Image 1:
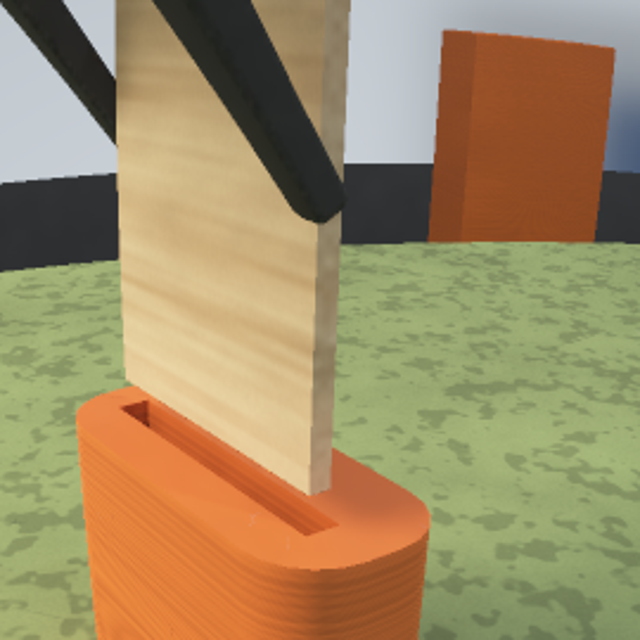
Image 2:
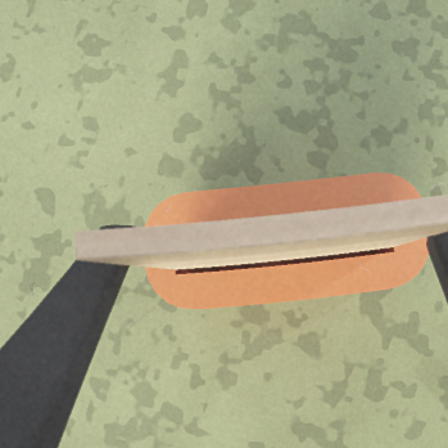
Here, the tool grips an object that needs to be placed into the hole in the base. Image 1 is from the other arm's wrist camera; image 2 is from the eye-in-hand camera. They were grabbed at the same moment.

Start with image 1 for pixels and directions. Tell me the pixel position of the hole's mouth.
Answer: (215, 458)
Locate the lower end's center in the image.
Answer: (215, 428)
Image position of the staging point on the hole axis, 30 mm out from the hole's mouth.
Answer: (213, 232)
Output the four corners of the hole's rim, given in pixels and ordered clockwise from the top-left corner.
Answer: (118, 407), (147, 399), (340, 524), (306, 536)
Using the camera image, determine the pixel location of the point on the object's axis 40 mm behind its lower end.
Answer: (213, 114)
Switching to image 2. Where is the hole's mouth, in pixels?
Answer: (284, 253)
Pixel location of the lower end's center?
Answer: (284, 252)
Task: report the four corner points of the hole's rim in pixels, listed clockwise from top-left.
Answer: (173, 251), (391, 229), (394, 251), (175, 274)
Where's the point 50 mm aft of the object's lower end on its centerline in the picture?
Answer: (285, 236)
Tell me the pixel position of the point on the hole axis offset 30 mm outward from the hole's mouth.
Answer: (284, 245)
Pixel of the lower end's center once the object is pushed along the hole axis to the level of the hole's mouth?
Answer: (284, 253)
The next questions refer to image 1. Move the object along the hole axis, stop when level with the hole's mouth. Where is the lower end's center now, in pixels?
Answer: (215, 458)
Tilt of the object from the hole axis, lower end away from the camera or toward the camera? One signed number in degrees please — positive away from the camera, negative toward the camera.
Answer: 0
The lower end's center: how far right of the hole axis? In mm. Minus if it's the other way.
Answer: 0
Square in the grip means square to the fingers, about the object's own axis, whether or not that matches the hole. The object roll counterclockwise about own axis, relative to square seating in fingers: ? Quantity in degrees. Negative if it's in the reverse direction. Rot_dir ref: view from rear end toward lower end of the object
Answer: +7
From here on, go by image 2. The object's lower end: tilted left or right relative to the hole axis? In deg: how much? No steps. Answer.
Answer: 0°
